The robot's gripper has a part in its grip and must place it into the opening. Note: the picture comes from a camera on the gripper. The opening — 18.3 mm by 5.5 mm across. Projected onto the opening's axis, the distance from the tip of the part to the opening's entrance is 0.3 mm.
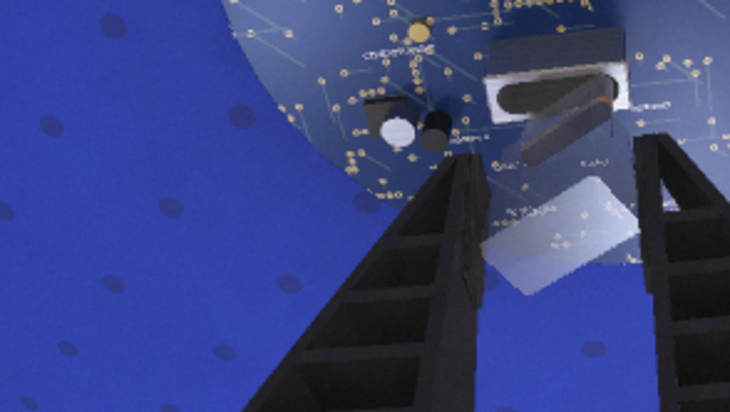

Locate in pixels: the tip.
(567, 104)
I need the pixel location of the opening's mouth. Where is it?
(557, 94)
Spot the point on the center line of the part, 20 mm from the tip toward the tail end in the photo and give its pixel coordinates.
(562, 186)
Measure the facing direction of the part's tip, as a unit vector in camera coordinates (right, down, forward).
[0.02, -0.58, 0.82]
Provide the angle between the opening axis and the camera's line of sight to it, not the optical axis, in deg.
32
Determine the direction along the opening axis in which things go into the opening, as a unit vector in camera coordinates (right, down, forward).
[0.00, -0.58, 0.82]
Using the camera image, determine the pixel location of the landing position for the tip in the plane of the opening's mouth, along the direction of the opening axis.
(568, 103)
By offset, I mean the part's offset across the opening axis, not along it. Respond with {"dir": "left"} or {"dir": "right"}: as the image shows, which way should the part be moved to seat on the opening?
{"dir": "left"}
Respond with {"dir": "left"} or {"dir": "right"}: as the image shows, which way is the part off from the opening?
{"dir": "right"}
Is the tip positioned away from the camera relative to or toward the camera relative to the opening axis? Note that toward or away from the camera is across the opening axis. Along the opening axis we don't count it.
Away
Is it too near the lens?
No
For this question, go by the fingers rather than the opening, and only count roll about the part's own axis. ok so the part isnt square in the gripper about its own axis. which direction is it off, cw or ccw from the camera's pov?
ccw
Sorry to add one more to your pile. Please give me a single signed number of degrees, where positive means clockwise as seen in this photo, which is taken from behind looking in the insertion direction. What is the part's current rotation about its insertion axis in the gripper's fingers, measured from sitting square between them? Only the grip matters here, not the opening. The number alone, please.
-31
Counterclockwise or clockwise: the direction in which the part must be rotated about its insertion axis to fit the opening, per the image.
clockwise
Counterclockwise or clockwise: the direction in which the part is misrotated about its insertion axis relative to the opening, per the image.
counterclockwise
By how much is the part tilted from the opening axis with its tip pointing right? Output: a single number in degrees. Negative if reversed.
1
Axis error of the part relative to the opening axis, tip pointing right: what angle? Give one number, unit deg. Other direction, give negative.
1
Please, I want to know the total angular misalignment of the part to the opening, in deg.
1
